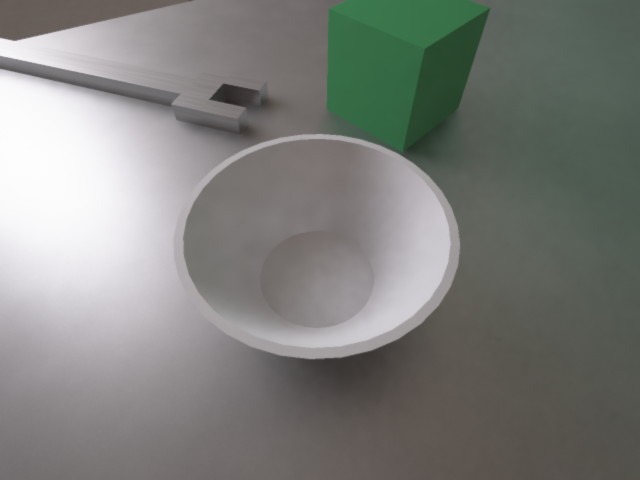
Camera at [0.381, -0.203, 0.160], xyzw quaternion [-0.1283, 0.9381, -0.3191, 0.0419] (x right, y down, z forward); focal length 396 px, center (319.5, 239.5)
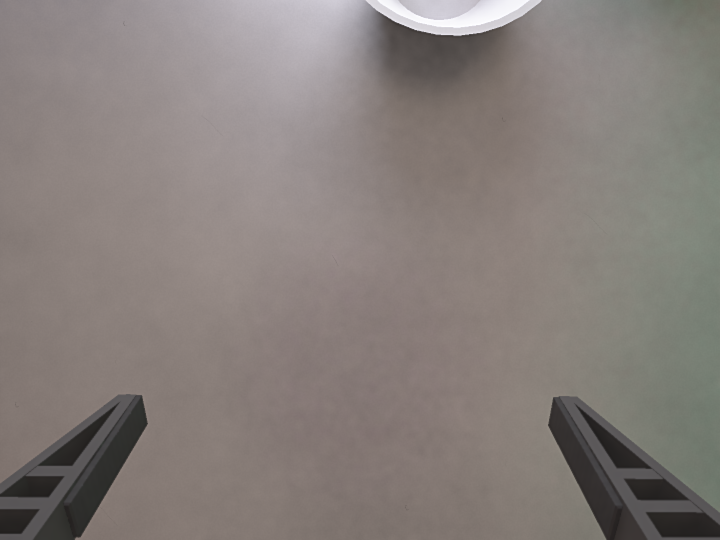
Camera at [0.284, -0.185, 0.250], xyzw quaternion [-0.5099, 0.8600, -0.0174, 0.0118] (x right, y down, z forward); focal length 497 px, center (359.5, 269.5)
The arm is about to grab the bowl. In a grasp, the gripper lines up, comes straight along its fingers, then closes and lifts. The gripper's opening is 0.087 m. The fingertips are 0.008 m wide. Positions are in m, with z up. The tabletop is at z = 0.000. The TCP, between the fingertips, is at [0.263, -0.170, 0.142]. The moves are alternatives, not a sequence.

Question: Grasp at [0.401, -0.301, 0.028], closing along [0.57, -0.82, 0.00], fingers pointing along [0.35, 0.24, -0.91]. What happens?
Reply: A finger hits the bowl on the way in.

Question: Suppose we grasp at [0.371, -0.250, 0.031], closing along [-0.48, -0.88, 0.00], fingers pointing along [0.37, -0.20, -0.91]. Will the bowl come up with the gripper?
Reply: No
